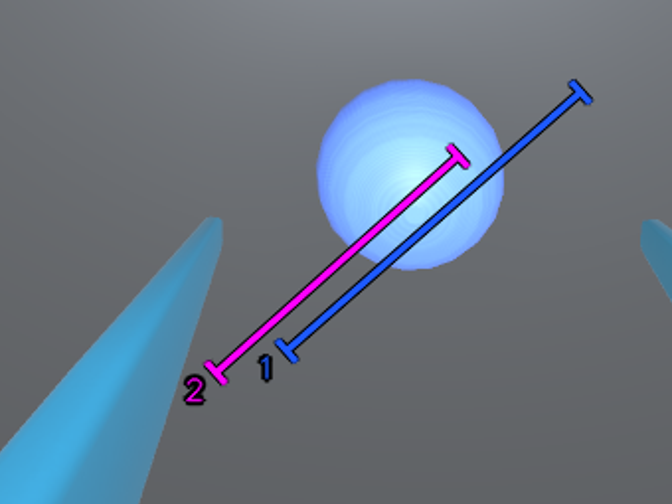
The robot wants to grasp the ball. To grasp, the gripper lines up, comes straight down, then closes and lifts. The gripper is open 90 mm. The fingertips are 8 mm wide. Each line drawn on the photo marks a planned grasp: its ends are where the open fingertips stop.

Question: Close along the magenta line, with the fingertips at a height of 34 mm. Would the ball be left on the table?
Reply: Yes.
